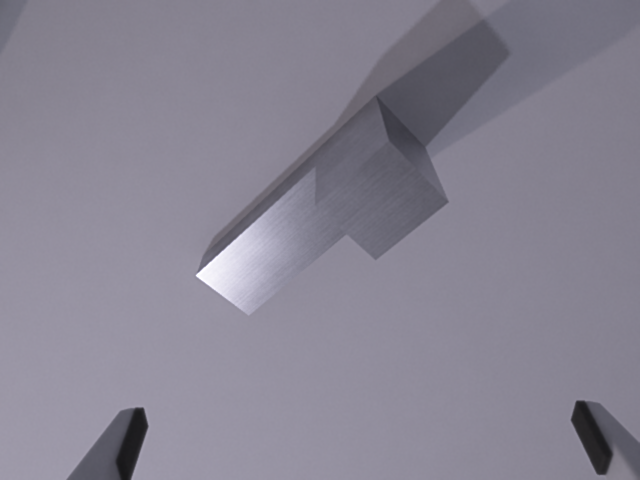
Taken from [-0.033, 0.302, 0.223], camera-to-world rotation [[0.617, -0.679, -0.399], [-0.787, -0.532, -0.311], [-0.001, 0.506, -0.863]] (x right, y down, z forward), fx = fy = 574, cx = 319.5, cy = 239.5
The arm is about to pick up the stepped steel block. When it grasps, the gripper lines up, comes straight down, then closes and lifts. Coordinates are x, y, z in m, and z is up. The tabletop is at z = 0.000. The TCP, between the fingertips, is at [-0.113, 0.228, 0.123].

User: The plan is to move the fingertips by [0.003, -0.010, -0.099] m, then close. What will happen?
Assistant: A finger catches its edge, and pushes it aside.

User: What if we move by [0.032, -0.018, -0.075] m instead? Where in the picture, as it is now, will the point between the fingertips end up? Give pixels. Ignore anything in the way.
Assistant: [444, 218]
